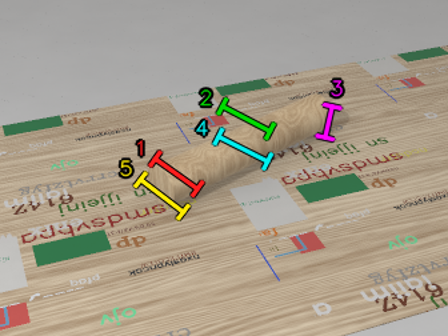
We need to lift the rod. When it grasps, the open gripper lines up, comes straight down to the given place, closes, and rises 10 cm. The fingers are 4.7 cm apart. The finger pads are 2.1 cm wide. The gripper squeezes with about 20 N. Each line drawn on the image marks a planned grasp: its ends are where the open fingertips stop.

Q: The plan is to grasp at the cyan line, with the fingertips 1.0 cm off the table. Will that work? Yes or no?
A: Yes
